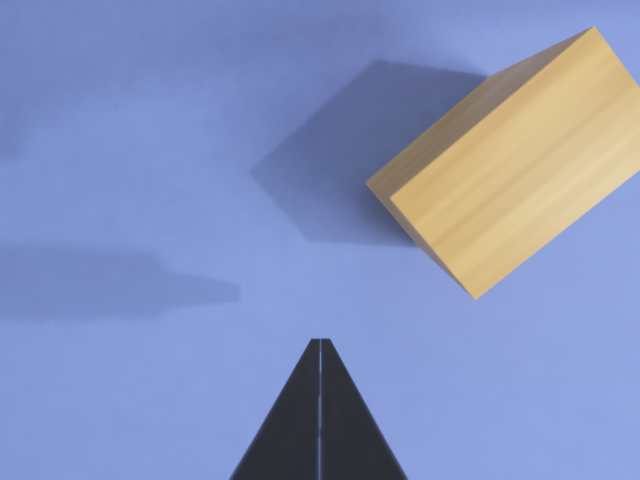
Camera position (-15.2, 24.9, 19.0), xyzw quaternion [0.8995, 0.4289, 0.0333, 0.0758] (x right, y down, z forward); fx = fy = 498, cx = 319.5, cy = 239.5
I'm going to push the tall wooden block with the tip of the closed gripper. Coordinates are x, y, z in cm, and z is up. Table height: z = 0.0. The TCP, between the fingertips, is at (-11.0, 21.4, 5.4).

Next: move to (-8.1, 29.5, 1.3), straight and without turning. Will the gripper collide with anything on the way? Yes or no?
Yes

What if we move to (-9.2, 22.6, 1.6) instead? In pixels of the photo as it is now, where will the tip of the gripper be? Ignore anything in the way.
(376, 326)

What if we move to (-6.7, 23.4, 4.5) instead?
(458, 400)
